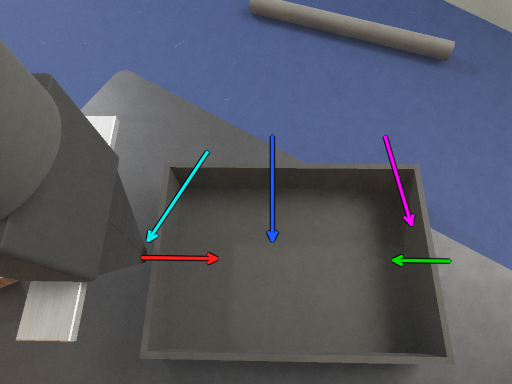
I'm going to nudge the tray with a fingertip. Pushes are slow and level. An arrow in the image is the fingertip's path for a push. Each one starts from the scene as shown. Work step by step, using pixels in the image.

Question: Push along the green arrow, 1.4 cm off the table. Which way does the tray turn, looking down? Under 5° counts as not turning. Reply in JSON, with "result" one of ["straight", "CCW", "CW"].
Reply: Center of mass: (289, 260)
Path: (449, 261) to (393, 260)
Looking along the push, its line passes 0.1 cm right of the center of mass.
That leaves almost no lever to turn it.
Answer: {"result": "straight"}

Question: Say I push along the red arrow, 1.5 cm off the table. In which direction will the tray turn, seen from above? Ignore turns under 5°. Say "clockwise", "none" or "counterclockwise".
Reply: Center of mass: (289, 260)
Path: (142, 257) to (216, 258)
The line of the push goes through the center of mass.
That leaves almost no lever to turn it.
Answer: none
